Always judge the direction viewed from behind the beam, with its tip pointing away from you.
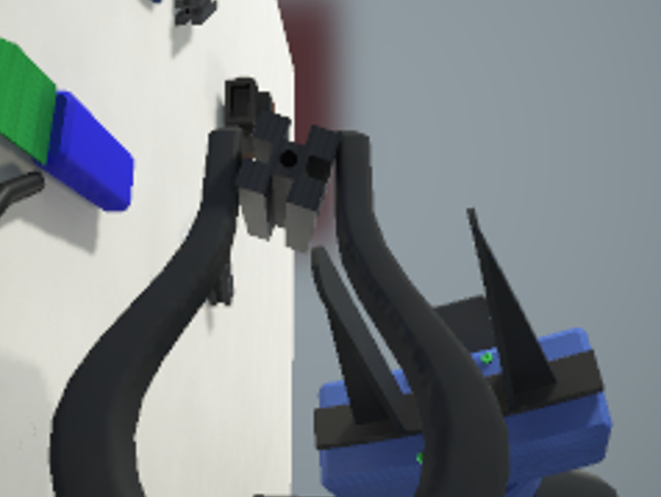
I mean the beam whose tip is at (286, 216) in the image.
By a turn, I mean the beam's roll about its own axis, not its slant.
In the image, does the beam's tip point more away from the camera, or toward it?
Away
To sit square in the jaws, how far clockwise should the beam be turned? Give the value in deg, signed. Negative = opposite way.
-16
